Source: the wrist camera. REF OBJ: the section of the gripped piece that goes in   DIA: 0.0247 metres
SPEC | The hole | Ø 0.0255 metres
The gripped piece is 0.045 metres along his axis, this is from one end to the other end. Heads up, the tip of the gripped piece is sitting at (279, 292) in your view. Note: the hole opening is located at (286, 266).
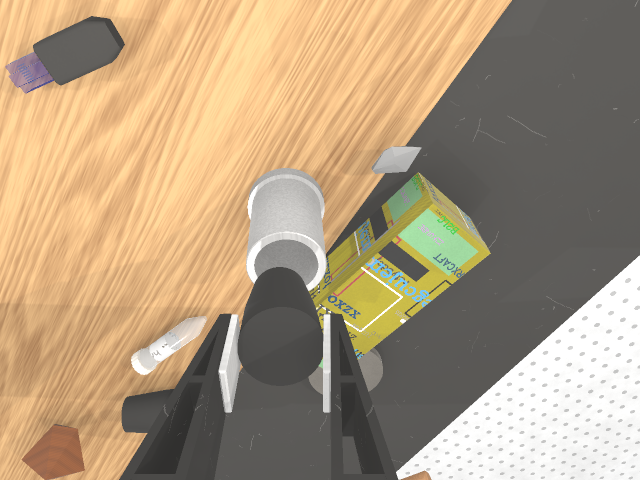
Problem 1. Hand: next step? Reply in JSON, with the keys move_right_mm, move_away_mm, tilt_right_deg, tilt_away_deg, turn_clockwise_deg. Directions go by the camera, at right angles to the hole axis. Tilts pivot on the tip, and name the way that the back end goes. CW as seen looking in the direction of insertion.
{"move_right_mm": 2.6, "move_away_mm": -2.6, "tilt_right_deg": -1, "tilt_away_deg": 17, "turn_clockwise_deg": 0}
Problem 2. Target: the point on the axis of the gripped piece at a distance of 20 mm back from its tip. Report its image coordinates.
(280, 313)
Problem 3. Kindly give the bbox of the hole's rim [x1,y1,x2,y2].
[254, 239, 318, 291]
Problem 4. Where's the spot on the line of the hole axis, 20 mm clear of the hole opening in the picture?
(286, 298)
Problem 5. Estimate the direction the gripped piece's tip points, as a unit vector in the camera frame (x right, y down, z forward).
[-0.10, -0.28, 0.96]
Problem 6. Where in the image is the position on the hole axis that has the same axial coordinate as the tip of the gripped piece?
(286, 286)
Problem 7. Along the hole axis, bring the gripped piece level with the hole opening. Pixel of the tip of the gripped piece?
(279, 271)
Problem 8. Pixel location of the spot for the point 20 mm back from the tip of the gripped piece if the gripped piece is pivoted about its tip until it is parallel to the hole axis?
(278, 328)
